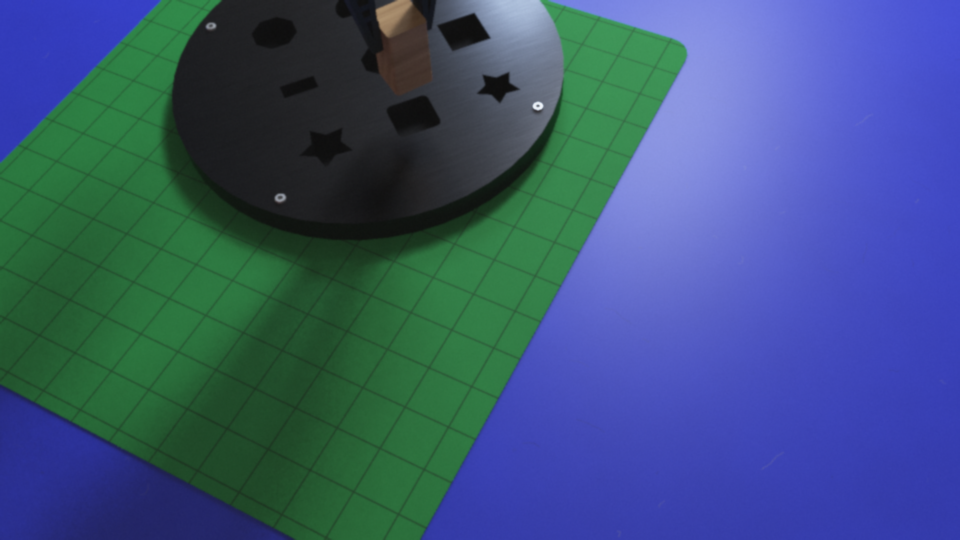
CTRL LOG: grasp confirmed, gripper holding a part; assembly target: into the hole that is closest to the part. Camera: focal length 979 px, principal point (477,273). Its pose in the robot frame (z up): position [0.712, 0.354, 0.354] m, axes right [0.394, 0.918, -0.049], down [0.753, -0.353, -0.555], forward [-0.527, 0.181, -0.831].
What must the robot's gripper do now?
Twist the part 8° clockwise, as seen from its top. Then guide it straight in.

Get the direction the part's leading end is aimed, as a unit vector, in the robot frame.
[0.00, -0.01, -1.00]

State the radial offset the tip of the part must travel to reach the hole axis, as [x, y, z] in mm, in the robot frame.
[1.0, 0.4, 0.0]

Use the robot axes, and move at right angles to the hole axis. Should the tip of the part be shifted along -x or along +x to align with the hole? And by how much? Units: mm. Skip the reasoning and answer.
+x, 1.0 mm
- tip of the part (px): (405,75)
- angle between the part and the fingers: 0°
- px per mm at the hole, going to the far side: 1.6
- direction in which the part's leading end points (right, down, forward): [0.04, 0.56, 0.83]
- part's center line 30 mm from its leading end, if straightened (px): (398,24)
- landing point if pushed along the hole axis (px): (411,114)
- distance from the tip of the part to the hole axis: 1.1 mm
